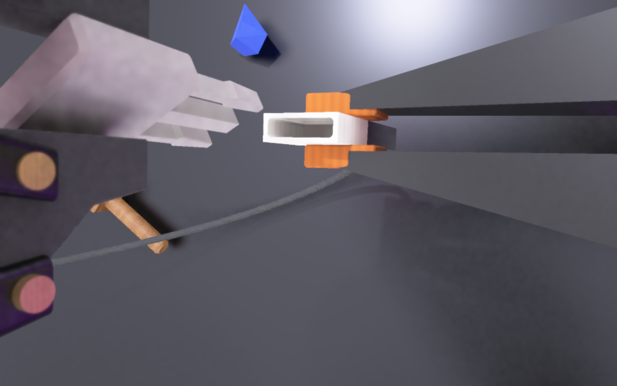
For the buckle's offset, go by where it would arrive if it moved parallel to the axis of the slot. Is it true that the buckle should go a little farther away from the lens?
No

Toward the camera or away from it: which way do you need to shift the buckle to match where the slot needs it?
Toward

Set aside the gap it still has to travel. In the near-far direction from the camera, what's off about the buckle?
It's too far from the camera.

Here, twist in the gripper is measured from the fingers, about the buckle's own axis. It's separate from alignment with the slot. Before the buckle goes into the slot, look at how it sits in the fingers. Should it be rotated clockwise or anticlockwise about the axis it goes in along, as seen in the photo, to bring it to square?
It should be rotated clockwise.

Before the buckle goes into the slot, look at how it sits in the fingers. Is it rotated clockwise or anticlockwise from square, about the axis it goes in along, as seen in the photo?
It's rotated anticlockwise from square.

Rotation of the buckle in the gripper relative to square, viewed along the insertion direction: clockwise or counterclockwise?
Counterclockwise

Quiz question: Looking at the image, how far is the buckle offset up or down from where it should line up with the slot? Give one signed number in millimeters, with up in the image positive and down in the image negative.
-1.1 mm

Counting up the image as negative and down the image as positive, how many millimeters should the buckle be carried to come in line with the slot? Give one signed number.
-1.1 mm

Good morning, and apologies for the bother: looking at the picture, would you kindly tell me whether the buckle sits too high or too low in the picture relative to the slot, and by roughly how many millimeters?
Too low, by 1.1 mm

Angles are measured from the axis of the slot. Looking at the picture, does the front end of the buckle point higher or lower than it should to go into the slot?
lower

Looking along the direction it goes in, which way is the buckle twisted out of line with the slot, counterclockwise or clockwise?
It's twisted 30° counterclockwise out of line.

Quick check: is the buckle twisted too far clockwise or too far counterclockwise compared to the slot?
counterclockwise
